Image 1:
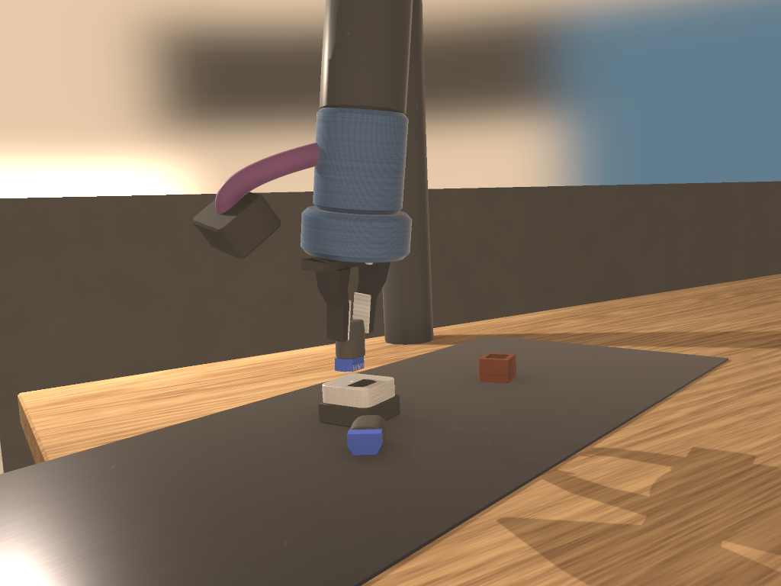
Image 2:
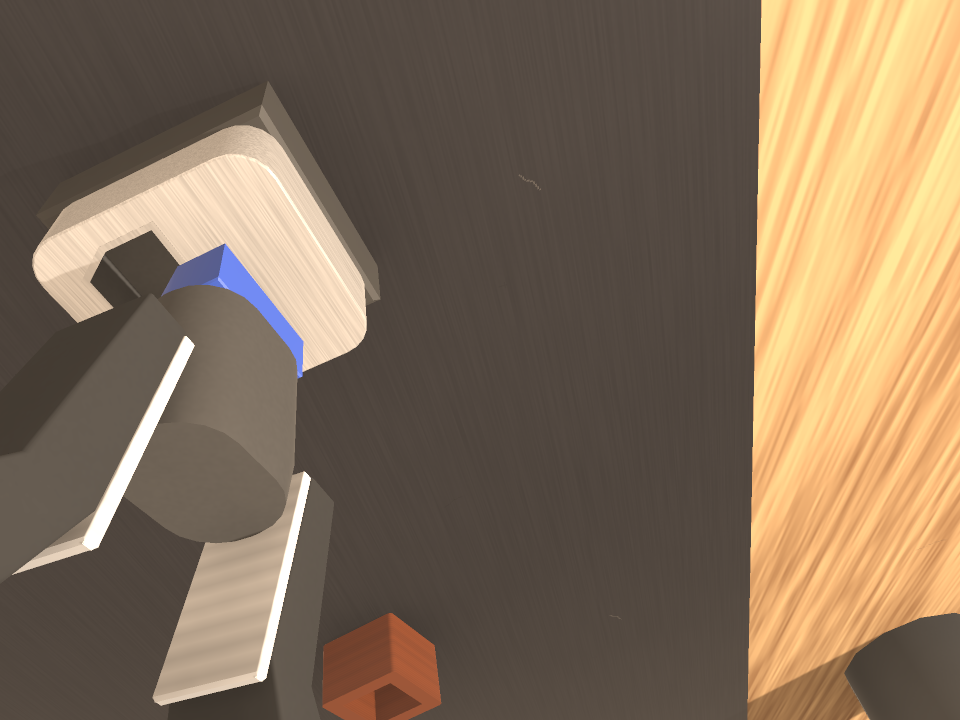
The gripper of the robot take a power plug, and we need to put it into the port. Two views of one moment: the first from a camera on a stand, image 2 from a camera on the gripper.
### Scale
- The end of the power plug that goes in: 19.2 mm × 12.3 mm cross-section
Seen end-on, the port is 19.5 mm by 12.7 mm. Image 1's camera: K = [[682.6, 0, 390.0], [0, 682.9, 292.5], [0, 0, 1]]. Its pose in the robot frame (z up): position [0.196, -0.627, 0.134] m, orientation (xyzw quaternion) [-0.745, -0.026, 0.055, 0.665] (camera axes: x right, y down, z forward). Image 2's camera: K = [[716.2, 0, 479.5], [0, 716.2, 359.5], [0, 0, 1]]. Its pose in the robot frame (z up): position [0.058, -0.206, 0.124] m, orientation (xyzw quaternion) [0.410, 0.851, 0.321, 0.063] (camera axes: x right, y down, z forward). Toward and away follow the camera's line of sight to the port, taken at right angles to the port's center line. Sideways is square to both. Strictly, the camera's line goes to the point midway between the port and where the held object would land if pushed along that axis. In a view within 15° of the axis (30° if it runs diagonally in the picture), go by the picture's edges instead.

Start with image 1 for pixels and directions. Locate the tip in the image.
[350, 369]
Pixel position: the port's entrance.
[363, 383]
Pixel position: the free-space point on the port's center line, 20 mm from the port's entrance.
[361, 353]
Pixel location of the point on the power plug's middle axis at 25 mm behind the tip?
[350, 332]
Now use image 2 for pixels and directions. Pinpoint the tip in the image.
[229, 311]
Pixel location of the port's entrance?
[157, 299]
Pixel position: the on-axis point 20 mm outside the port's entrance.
[126, 382]
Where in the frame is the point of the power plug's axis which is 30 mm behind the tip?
[203, 469]
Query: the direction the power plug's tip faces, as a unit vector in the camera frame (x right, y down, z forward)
[-0.17, -0.63, 0.75]
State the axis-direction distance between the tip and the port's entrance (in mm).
7.9 mm
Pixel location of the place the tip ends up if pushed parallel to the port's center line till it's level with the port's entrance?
[235, 283]
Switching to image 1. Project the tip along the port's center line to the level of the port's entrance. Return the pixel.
[351, 380]
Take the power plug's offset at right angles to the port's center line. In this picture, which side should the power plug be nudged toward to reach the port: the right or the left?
It should be nudged toward the right.
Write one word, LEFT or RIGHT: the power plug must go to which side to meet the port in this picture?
RIGHT
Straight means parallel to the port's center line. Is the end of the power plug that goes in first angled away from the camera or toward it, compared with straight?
toward
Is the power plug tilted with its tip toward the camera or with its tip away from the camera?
It's tilted 2.1° with its tip toward the camera.
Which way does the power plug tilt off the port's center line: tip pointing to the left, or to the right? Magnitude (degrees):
left, 1.9°
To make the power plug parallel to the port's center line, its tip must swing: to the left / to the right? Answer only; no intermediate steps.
right
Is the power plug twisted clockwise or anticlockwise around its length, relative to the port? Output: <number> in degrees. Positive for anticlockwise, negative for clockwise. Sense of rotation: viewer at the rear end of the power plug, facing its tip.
1.1
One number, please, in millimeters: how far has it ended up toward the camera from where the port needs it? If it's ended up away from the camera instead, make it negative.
-9.1 mm
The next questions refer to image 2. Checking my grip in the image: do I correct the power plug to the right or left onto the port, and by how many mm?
Left, 9.8 mm
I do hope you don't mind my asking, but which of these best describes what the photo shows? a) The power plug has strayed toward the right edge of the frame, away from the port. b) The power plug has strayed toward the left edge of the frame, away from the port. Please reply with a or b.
a
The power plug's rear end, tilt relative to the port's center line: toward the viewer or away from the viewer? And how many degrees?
away, 2.1°
